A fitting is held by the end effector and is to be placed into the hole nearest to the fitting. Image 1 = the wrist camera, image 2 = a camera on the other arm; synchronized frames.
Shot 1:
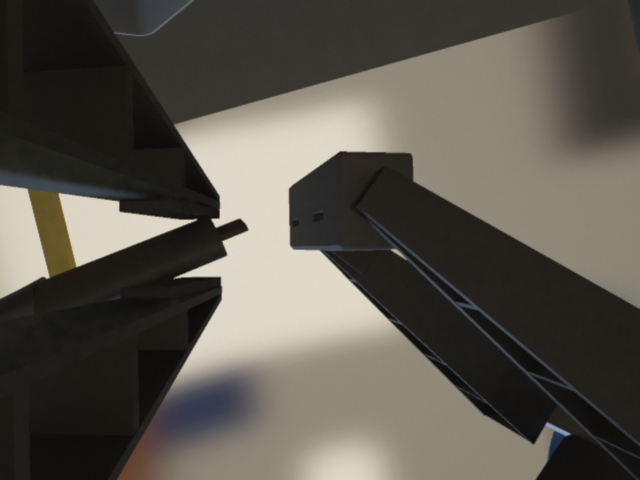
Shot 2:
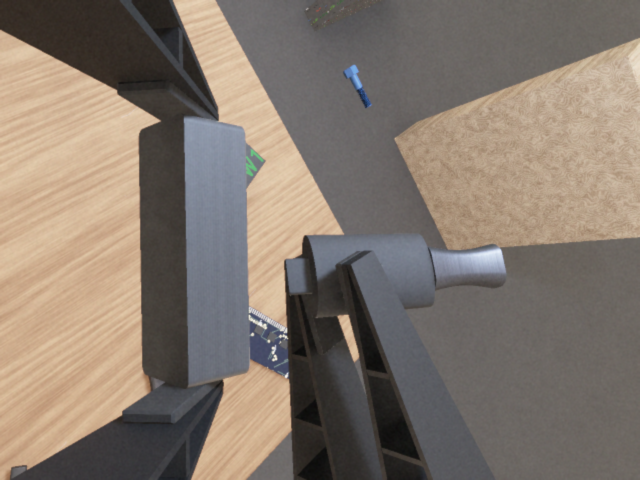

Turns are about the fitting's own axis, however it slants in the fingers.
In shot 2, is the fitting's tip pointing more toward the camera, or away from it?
toward
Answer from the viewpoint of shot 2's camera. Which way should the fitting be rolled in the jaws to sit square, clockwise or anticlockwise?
clockwise
